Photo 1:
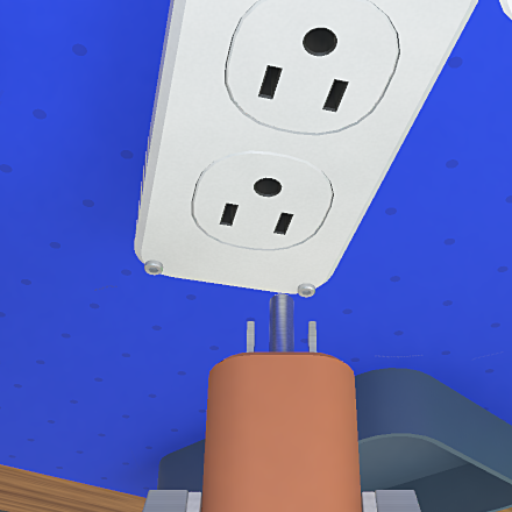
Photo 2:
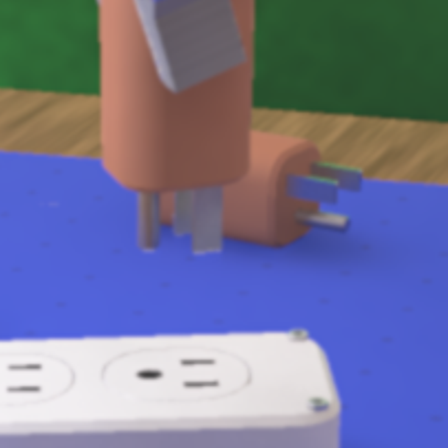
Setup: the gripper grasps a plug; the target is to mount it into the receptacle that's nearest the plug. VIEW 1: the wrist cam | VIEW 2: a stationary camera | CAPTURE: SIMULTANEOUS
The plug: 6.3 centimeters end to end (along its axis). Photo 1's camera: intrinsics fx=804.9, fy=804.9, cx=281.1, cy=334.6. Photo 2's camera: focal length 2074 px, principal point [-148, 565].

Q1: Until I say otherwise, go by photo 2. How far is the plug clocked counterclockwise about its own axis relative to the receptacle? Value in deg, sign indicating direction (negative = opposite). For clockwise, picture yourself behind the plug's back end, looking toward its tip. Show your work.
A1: Across its tip, its midline runs from [138, 249] to [210, 240]
Matched to the receptacle, that would run from [137, 246] to [212, 243]
So it's rolled about 14° counterclockwise
So: 14
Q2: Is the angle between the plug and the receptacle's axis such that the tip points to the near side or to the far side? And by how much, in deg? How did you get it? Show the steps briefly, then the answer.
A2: If it were straight, the plug would be seen about 71° from end-on
It's seen about 71° from end-on
Its back end leans 71 - 71 = 0°
So: 0 degrees
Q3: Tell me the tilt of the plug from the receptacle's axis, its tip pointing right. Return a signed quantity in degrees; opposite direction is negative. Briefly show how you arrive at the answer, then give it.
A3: Tip at [174, 244]
30 mm back along its center line: [175, 110]
If it were straight, that would be at [175, 110]
The difference has a component of 0.0 px right
At about 4.77 px/mm, that's 0.0 / 4.77 = 0.0 mm
Its back end leans asin(0.0 / 30) = 0° that way
So: 0
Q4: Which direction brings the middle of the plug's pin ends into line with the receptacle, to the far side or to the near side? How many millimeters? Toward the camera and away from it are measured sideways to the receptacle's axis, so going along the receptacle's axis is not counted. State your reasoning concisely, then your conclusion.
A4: Photo 2: tip at [174, 244], receptacle at [176, 373]
Photo 1: tip at [281, 315], receptacle at [261, 204]
Let g be the gap along the axis, d the offset away from photo 2's camera, and s the offset to the right in photo 2
s ≈ -0.5 mm
In photo 2 it looks 28.1 mm out along the axis: 0.92 g + 0.39 d = 28.1
In photo 1 it looks 4.5 mm across the axis (right is positive): 0.96 d - 0.27 s = 4.5
Solving: g = 28.6 mm, d = 4.5 mm
So: near side, 4.5 mm
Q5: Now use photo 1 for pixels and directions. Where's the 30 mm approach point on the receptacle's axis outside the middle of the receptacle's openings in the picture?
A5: [259, 318]
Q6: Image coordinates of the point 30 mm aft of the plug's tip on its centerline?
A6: [281, 451]
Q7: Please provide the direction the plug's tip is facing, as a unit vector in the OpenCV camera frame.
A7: [0.00, -0.85, 0.52]
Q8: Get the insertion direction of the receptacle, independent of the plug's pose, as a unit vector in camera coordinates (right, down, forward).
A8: [0.00, -0.85, 0.52]
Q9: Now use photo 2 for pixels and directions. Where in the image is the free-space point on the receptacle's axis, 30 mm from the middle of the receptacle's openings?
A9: [177, 245]
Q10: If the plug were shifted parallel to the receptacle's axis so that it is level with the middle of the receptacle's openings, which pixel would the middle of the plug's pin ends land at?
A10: [174, 365]
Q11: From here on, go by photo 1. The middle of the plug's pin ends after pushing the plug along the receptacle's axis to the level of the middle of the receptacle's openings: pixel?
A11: [281, 207]
